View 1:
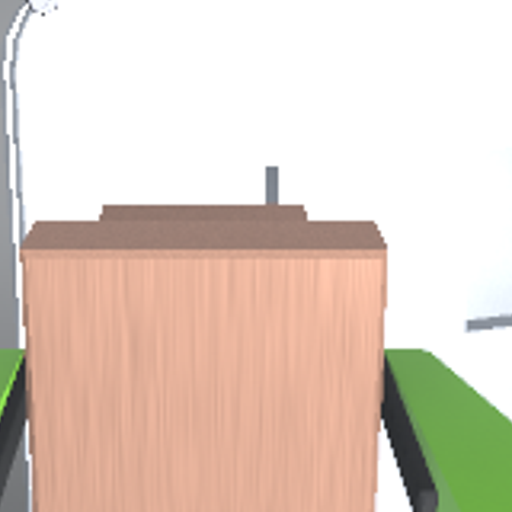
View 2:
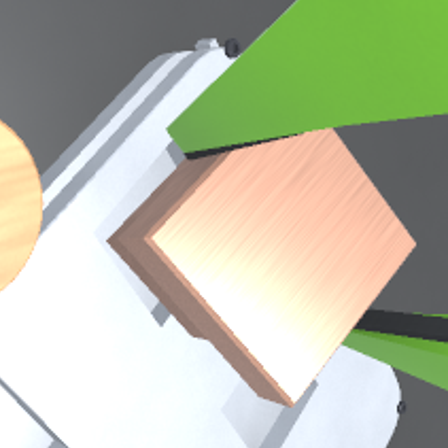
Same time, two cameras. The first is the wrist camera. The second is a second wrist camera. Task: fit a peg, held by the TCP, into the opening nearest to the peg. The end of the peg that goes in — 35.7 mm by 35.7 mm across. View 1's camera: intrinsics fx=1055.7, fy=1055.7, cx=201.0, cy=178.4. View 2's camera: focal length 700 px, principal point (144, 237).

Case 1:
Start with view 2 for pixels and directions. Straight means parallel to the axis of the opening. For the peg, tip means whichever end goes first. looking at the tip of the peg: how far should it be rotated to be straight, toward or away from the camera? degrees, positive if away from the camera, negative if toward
-18.5°
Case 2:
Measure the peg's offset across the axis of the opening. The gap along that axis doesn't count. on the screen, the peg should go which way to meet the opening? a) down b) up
b
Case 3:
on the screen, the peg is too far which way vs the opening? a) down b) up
a
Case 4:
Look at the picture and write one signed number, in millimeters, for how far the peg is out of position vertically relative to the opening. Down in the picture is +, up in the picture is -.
+1.6 mm
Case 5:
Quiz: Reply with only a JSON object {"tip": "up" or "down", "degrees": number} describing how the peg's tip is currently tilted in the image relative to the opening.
{"tip": "down", "degrees": 5.2}
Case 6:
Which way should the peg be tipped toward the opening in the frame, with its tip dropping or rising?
rising
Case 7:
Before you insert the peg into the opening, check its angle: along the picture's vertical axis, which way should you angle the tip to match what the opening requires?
Up
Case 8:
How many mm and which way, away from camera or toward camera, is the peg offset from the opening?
1.2 mm toward the camera.
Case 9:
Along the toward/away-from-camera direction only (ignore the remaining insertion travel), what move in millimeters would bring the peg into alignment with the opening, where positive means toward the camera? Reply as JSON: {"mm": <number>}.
{"mm": -1.2}
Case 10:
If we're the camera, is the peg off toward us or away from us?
toward us
